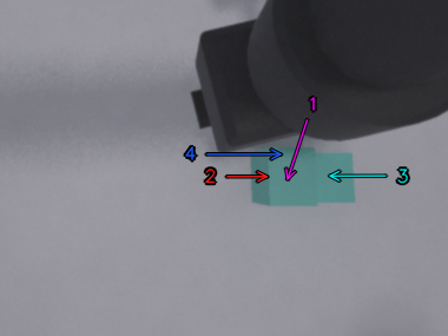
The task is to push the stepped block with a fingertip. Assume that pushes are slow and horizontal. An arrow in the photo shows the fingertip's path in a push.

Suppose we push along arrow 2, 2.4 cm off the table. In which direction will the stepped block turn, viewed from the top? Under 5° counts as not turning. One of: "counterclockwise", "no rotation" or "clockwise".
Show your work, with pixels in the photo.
The push goes from (226, 176) to (266, 176).
In the photo, it goes mostly right.
The center of mass is at (289, 177).
The push's line passes through the center of mass.
Pushing right, through the center of mass, slides it with almost no turn.
Answer: no rotation
